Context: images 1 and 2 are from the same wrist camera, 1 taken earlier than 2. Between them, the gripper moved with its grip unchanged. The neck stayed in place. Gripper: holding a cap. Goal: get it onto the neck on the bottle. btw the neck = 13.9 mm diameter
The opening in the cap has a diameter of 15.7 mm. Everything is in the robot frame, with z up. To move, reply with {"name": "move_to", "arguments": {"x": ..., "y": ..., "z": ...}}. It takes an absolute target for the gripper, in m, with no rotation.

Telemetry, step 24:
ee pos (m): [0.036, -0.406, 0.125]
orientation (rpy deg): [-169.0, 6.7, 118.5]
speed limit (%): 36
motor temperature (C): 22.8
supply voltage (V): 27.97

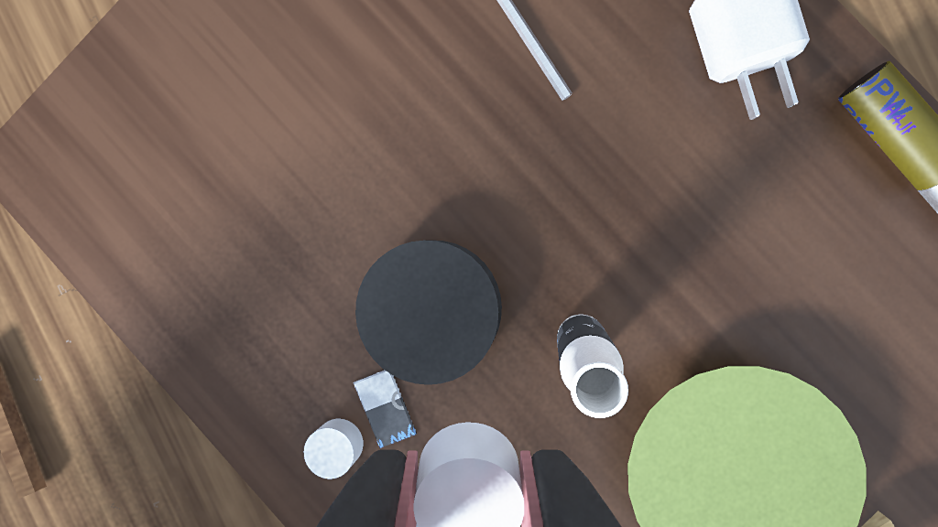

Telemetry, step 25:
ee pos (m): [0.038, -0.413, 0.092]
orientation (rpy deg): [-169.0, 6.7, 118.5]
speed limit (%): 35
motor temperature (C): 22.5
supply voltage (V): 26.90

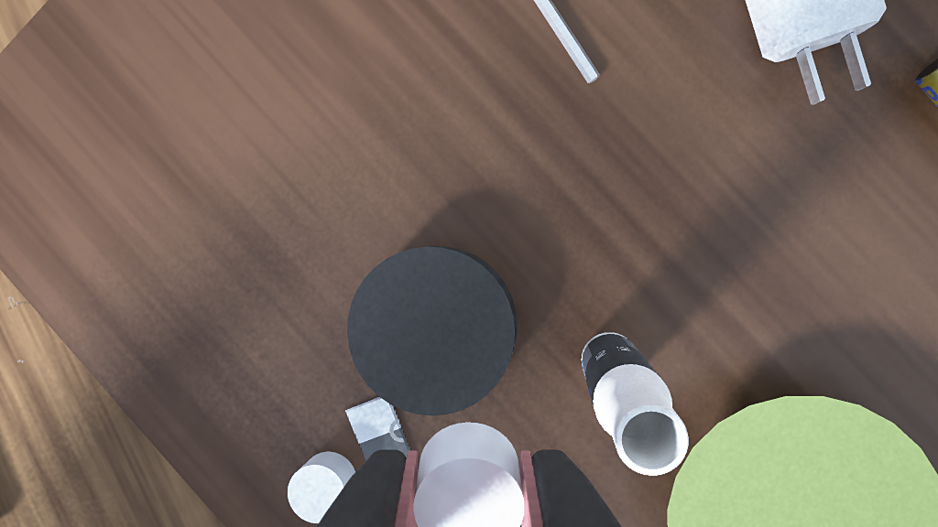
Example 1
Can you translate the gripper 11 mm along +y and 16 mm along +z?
{"name": "move_to", "arguments": {"x": 0.038, "y": -0.402, "z": 0.108}}

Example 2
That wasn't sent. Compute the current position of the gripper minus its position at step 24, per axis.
[0.002, -0.007, -0.033]
